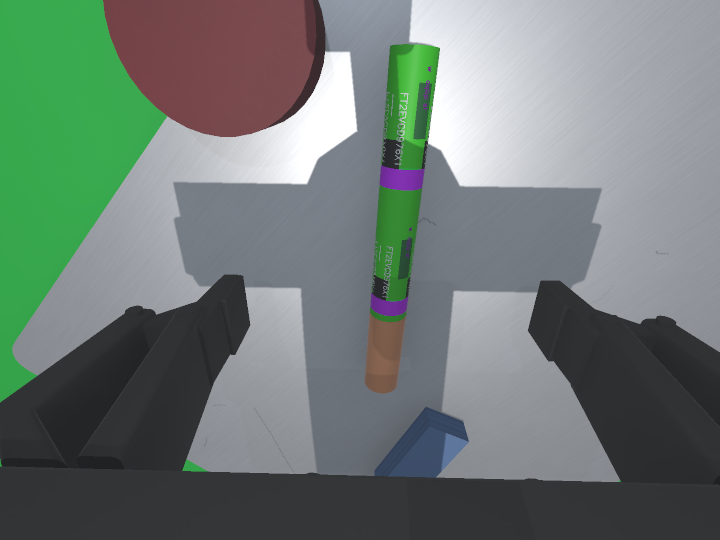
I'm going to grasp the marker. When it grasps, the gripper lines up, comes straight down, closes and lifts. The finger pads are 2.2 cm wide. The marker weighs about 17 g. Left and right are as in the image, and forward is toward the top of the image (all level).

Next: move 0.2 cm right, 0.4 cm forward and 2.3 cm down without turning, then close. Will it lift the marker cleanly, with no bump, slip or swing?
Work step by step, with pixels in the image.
Open fingertips: (267, 265) and (518, 269)
Their height above the table: 0.4 cm
Way in: clear.
The fingers overlap it by 1.2 cm from their tips.
Width at the pads: 1.6 cm
Once gripped, the pads press on it head-on.
Weight: about 17 g
Center of mass: (394, 249), 1.0 cm horizontally from the middle of where it's gripped
The pads can hold that.
Answer: Yes
